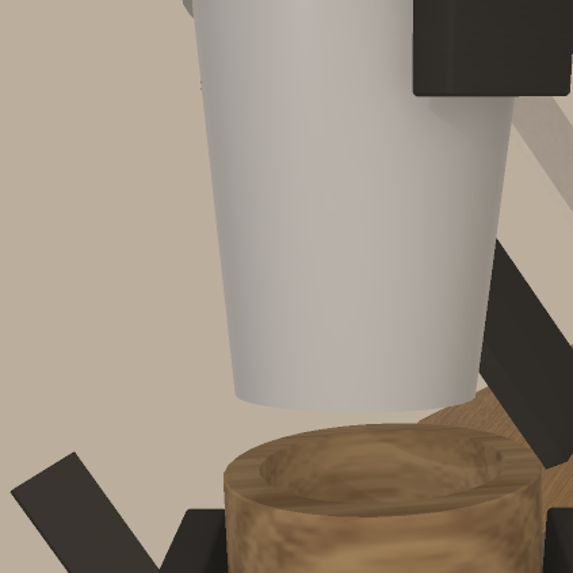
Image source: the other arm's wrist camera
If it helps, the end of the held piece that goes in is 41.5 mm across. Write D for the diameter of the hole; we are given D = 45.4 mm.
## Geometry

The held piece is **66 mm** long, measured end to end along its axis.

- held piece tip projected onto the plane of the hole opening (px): (359, 473)
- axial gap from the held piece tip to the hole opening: 0.0147 m
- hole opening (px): (382, 460)
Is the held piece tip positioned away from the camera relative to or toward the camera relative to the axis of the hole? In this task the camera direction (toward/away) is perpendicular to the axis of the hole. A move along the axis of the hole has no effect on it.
toward
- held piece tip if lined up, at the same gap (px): (380, 383)
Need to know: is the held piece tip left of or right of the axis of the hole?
left
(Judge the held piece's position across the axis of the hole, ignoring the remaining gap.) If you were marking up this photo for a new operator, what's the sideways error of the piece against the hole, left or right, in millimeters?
Left, 4.4 mm
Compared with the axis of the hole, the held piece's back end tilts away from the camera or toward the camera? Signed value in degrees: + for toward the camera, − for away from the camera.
-3.1
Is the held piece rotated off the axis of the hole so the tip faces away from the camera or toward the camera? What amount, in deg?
toward, 3.1°
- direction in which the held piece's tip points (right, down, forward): [-0.02, 1.00, 0.06]
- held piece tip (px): (356, 392)
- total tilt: 4.0°
